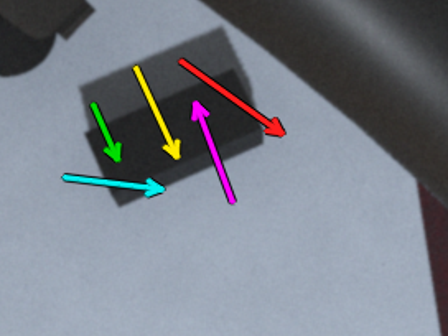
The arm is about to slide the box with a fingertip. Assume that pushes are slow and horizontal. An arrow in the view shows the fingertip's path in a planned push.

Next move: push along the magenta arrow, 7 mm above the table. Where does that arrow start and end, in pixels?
From (232, 201) to (195, 103)

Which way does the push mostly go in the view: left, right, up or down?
up

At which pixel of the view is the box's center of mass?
(175, 138)

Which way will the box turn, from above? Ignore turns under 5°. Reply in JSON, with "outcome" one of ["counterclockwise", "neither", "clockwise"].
{"outcome": "counterclockwise"}
